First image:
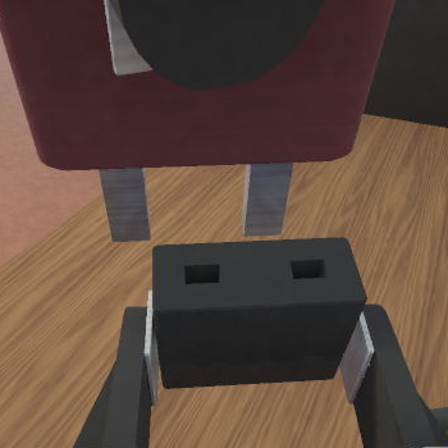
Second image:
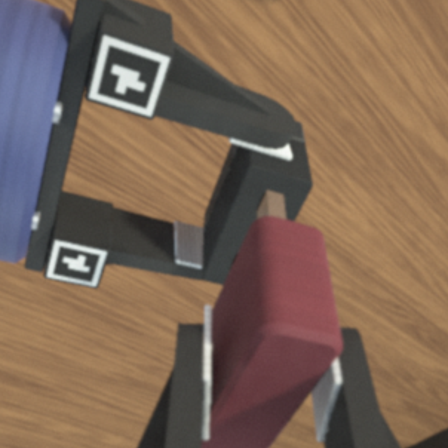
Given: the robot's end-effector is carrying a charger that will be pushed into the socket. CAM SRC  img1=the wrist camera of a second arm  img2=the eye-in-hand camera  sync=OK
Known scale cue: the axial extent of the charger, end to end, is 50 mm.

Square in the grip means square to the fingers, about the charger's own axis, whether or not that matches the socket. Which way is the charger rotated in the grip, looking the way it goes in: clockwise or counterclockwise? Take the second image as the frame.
clockwise

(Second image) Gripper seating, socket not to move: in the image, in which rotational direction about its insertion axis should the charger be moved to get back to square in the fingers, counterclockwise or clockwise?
Counterclockwise

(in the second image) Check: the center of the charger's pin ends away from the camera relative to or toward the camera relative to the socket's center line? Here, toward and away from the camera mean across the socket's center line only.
toward

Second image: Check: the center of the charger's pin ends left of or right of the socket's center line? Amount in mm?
0.0 mm

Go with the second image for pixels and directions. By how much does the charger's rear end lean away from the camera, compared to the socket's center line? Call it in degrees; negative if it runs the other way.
0
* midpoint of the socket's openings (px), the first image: (256, 271)
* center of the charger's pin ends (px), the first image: (196, 232)
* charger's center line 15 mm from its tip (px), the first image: (196, 159)
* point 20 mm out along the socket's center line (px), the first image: (266, 195)
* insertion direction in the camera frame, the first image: [-0.01, 0.60, 0.80]
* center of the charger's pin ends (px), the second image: (253, 237)
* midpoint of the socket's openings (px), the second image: (253, 236)
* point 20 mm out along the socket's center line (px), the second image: (256, 285)
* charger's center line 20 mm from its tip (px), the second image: (256, 294)
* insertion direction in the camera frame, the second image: [0.01, -0.73, 0.68]
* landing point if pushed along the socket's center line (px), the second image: (251, 196)
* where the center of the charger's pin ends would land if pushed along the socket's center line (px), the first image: (197, 294)
